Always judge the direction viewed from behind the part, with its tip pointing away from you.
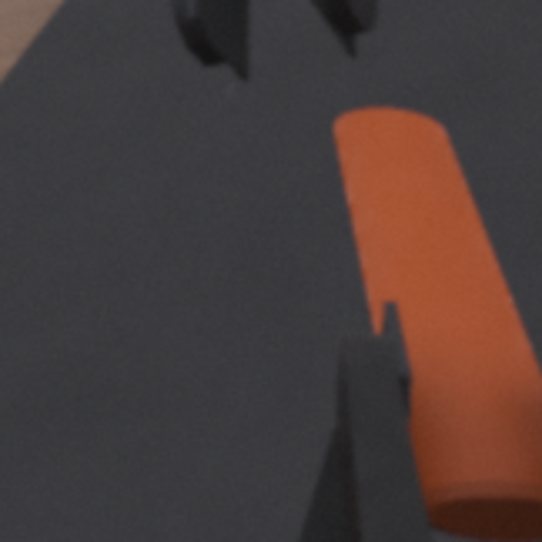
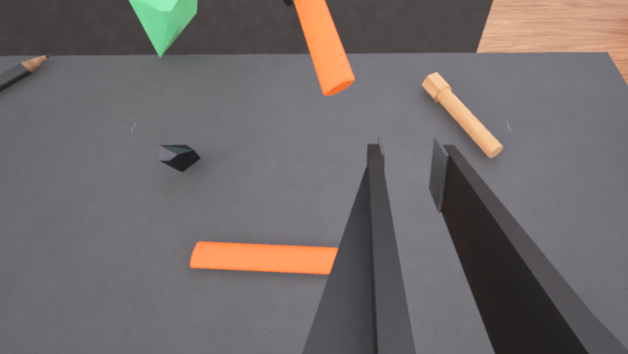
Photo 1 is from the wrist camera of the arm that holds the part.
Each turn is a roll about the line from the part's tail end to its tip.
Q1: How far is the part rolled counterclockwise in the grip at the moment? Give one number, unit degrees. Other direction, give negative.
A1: -6.4
